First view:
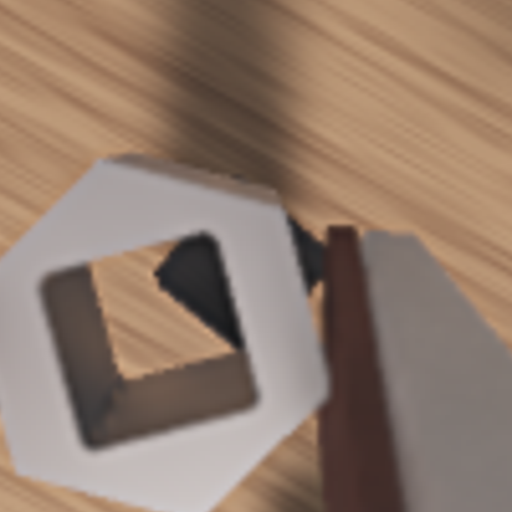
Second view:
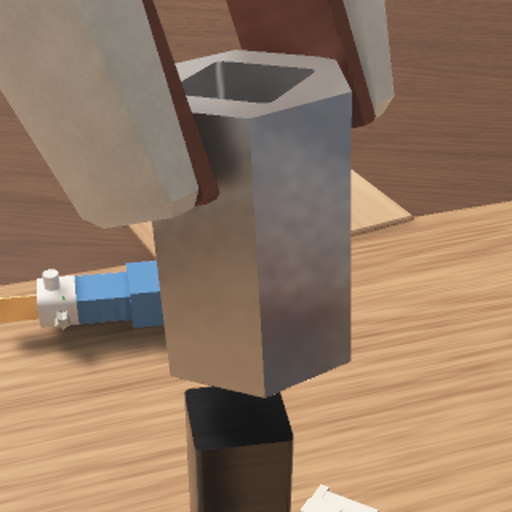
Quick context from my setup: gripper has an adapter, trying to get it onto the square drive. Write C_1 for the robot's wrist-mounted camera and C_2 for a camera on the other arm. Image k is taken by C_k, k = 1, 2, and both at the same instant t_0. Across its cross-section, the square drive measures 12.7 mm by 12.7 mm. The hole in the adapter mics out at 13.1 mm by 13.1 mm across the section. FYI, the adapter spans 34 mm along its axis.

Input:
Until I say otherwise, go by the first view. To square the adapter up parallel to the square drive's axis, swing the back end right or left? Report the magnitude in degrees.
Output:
right, 1°

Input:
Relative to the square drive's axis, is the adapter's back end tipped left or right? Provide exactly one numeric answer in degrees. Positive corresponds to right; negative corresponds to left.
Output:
-1

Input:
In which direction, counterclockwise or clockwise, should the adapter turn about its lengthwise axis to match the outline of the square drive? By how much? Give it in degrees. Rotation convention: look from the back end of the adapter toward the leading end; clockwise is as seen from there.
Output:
counterclockwise, 36°

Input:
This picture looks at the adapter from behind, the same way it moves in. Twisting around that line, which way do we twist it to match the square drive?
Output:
Counterclockwise.

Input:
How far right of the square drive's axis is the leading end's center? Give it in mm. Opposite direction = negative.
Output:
-6.7

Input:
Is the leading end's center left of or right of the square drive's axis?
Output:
left

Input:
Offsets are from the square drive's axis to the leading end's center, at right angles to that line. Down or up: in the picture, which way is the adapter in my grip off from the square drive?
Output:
down

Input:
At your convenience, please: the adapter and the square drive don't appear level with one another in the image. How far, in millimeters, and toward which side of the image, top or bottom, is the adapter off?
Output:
Toward the bottom, 2.5 mm

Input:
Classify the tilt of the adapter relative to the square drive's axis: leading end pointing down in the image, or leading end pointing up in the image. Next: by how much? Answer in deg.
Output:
up, 6°

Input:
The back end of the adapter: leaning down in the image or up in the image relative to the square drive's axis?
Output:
down
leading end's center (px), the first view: (172, 293)
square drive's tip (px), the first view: (245, 266)
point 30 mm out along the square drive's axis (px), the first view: (252, 261)
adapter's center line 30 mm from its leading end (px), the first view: (152, 334)
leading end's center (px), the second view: (257, 344)
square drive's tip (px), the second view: (237, 414)
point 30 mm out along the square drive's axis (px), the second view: (236, 205)
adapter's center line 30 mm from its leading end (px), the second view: (243, 118)
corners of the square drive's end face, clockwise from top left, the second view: (183, 389), (276, 379), (295, 440), (195, 451)
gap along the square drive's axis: 6.4 mm
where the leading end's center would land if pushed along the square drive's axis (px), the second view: (257, 382)
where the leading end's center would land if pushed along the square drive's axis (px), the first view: (174, 292)

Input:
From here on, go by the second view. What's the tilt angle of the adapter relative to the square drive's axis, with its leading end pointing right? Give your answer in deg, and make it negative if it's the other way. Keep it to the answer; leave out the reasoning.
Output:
3

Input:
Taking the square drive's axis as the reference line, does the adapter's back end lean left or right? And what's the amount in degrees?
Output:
left, 3°
